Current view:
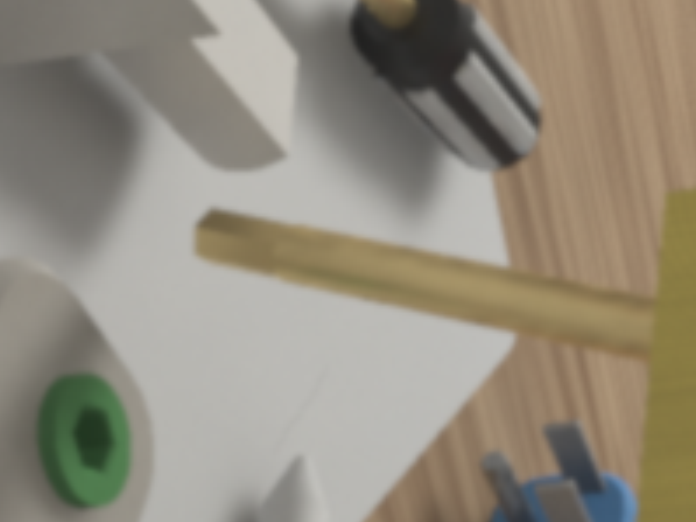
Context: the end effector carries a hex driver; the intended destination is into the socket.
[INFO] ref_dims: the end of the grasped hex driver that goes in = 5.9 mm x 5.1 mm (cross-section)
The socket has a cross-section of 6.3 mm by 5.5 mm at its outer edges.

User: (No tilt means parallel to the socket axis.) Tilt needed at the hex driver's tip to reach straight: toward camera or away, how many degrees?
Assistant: Toward, 15°
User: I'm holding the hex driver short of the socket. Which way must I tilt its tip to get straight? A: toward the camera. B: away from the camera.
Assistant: A
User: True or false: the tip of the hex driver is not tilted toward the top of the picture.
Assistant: False
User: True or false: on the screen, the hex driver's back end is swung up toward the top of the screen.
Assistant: False
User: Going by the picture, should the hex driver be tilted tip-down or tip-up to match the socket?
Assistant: tip-down
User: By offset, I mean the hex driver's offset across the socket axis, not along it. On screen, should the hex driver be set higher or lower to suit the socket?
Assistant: lower
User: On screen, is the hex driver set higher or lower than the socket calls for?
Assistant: higher
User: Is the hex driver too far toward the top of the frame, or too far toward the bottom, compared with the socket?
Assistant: Too far toward the top
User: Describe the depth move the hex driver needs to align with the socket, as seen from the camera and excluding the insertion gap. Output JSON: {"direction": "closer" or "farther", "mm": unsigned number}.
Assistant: {"direction": "closer", "mm": 18}
